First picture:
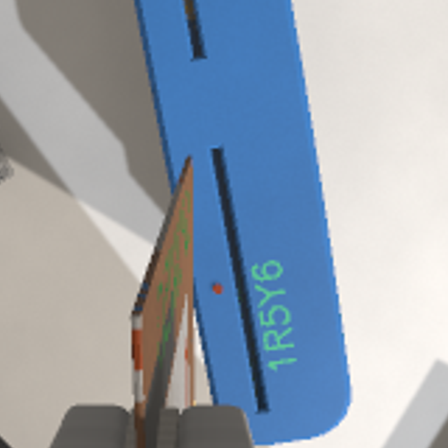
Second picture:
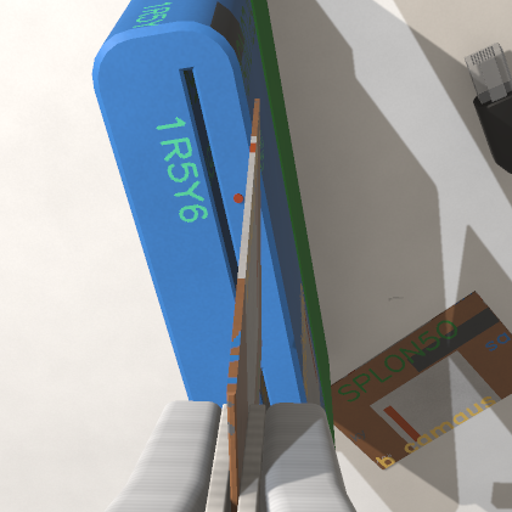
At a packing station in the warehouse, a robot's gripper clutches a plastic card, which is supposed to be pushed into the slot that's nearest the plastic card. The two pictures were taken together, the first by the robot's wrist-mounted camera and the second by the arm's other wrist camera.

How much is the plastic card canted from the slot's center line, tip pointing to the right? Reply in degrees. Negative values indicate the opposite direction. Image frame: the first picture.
0
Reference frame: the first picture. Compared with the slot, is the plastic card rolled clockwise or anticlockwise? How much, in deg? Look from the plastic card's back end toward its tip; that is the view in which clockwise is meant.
10 degrees clockwise
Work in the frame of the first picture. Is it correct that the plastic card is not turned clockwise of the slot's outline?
No
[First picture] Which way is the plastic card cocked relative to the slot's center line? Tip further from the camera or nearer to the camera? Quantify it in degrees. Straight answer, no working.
1 degree nearer
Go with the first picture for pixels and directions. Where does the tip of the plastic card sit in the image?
[191, 300]
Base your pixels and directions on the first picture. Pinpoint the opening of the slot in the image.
[239, 285]
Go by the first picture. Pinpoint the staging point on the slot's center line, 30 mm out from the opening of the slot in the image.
[238, 337]
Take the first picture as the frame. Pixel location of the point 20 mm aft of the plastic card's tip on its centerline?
[184, 338]
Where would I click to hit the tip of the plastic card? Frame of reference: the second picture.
[258, 233]
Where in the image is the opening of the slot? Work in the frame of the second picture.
[218, 201]
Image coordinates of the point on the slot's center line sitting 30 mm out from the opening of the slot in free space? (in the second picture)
[206, 273]
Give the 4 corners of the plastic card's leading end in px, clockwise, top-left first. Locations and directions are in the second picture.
[254, 105], [259, 105], [261, 339], [257, 339]
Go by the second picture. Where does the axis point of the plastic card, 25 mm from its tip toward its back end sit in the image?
[254, 298]
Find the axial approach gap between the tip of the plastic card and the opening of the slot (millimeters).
13
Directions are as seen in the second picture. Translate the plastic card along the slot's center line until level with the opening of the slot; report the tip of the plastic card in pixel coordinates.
[260, 205]
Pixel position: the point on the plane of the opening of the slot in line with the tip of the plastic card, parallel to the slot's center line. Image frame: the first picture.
[194, 280]
